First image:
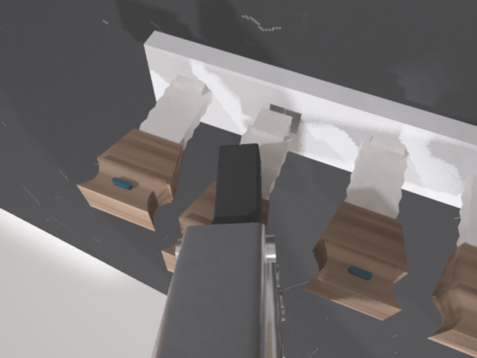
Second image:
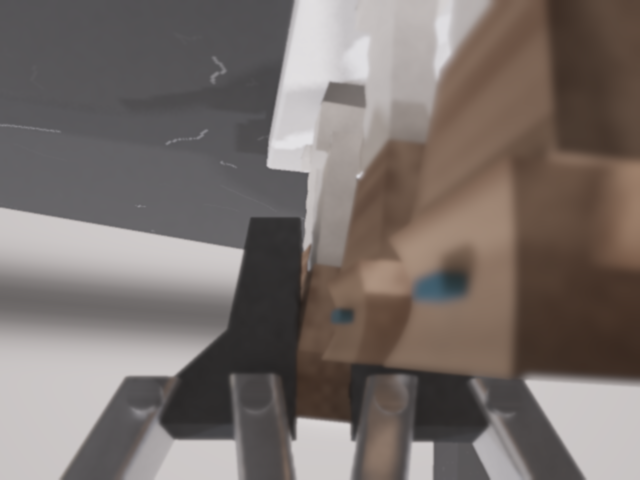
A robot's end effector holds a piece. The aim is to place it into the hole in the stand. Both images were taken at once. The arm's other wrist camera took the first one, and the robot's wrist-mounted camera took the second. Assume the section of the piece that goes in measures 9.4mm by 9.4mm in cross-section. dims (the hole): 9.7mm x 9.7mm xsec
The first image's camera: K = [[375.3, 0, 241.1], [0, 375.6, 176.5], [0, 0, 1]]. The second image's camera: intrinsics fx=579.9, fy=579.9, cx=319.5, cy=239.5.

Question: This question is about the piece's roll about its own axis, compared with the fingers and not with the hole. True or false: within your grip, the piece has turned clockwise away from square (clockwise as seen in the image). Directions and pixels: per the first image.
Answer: True
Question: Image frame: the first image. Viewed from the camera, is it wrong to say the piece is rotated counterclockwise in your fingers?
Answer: Yes
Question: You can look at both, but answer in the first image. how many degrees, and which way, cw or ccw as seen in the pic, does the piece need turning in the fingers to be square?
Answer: 8° ccw
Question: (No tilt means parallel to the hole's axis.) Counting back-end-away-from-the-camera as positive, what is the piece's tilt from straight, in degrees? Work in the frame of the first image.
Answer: -3 degrees
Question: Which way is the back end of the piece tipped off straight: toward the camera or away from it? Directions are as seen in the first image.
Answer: The back end is tipped toward the camera.
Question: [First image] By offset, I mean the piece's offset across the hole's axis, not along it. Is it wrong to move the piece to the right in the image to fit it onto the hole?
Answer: No
